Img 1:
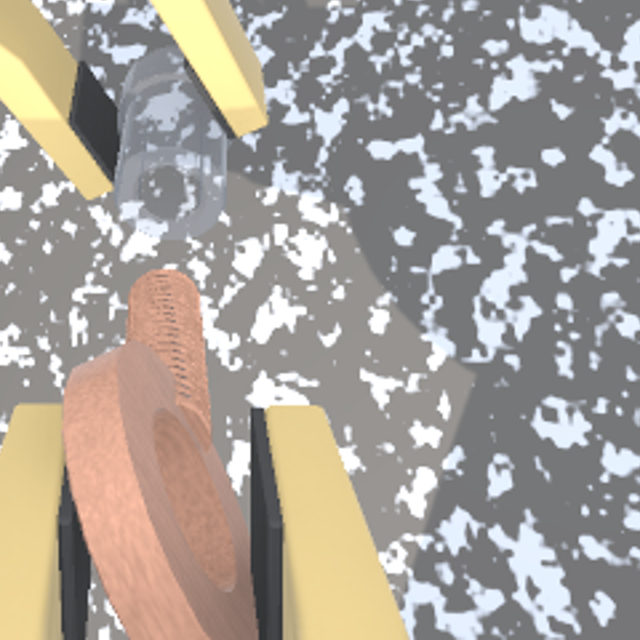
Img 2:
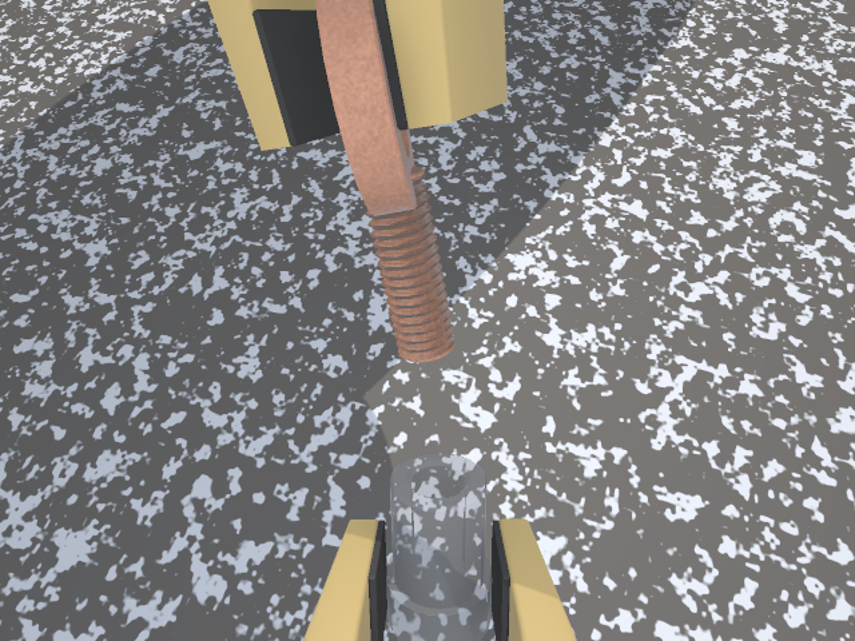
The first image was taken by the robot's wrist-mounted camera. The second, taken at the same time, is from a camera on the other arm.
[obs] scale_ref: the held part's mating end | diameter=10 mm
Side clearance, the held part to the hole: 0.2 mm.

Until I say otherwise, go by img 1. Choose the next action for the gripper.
Tilt the held part's rear end 3 degrees left and 13 degrees to the far side, pivoting on its leading end. Move the held part 0.6 mm left and 2.2 mm to the far side. Then push it straight in.
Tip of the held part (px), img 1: [164, 300]
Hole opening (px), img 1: [169, 196]
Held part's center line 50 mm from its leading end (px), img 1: [168, 595]
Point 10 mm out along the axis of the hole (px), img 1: [166, 235]
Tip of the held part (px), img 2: [427, 348]
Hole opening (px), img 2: [438, 477]
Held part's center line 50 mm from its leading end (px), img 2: [356, 8]
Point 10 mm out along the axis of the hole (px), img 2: [437, 430]
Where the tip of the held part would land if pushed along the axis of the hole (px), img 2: [429, 482]
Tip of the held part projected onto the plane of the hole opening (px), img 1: [174, 185]

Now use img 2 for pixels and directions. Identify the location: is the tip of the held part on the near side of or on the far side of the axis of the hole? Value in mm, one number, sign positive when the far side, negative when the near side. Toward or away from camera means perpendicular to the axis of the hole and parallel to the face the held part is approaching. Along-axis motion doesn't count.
-1.5
